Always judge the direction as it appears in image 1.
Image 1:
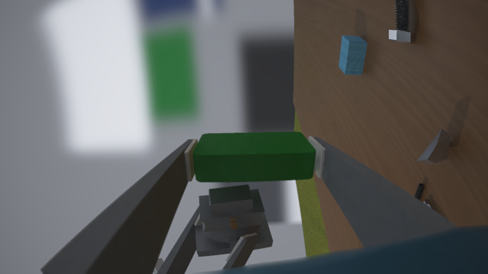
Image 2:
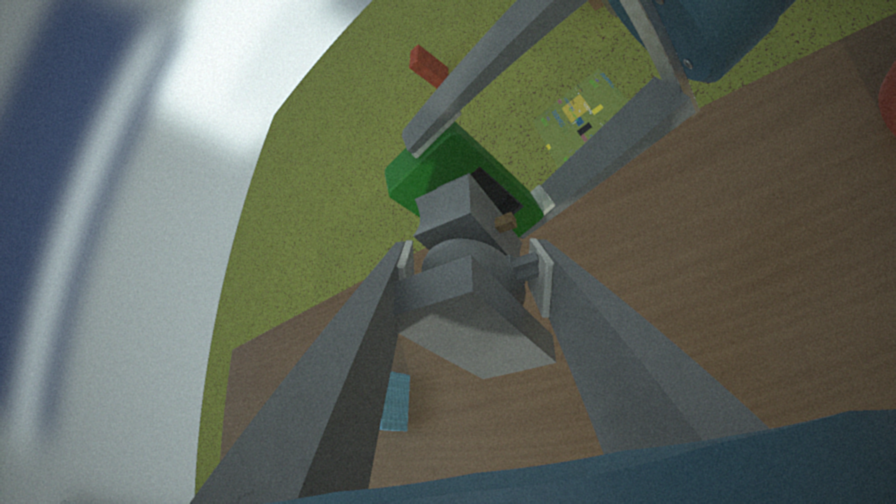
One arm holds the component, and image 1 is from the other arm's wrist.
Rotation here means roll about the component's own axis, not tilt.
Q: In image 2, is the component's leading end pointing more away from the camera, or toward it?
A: Away
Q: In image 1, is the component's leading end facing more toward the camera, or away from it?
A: Toward
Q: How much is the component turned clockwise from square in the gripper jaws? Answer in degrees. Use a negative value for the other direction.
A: 31
